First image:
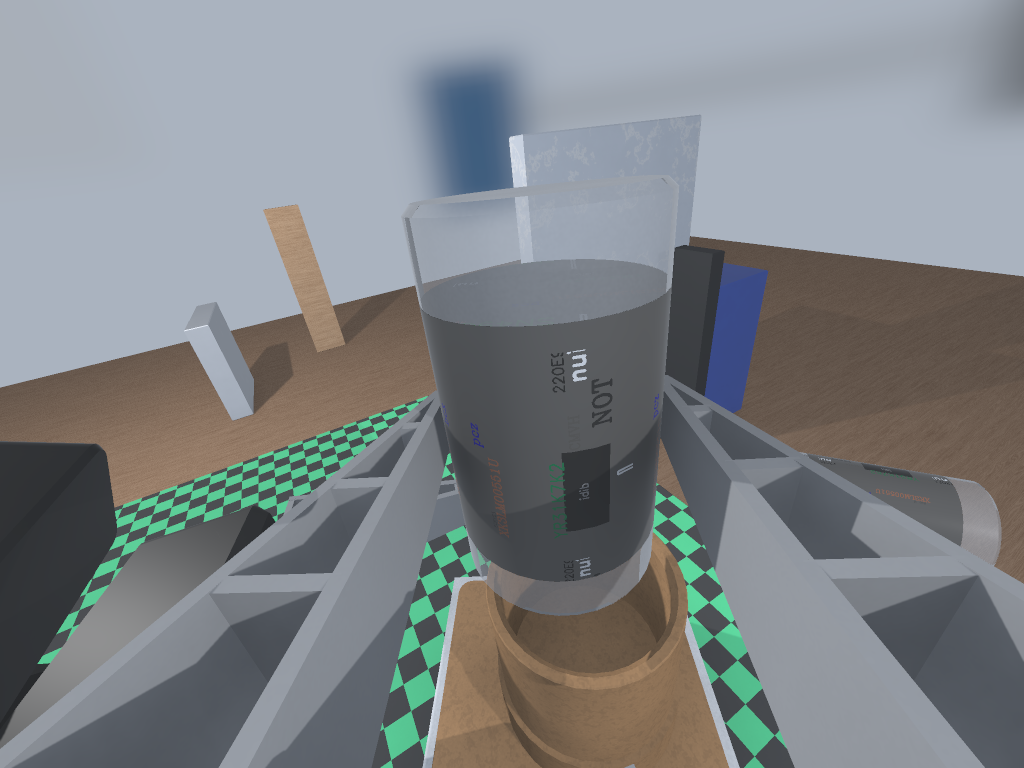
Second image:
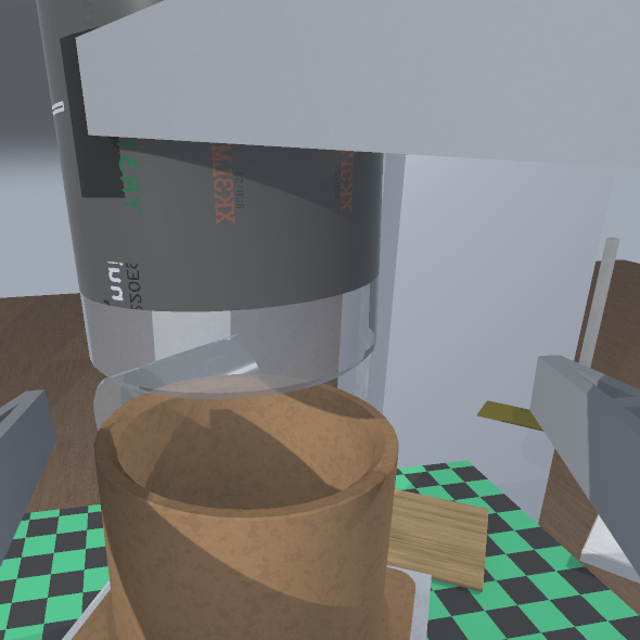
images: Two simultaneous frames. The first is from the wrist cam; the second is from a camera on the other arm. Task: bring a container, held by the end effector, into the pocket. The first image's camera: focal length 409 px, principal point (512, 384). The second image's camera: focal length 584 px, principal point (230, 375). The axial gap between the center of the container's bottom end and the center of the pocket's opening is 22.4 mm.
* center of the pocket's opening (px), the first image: (582, 577)
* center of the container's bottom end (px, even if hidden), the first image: (558, 535)
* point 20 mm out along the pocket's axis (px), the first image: (580, 539)
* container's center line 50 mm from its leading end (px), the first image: (549, 403)
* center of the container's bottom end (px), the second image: (232, 348)
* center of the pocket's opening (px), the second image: (245, 429)
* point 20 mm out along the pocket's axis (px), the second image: (244, 348)
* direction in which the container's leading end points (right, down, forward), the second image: [0.06, 0.93, 0.36]
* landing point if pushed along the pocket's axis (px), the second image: (234, 443)
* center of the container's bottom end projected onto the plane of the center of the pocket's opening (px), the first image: (562, 578)
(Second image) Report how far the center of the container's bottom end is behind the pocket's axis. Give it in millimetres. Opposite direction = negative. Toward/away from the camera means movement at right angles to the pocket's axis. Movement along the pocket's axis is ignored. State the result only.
-6.7
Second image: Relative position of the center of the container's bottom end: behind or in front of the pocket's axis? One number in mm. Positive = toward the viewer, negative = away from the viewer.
6.7
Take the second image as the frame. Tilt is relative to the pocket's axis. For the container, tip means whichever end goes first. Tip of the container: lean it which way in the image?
Left
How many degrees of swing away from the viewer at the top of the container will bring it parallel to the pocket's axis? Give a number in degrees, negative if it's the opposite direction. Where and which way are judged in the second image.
-1
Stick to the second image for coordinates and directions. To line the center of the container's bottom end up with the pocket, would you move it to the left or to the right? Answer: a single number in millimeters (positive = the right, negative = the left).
2.5
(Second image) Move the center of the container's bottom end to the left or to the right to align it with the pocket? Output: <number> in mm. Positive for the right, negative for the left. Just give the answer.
2.5
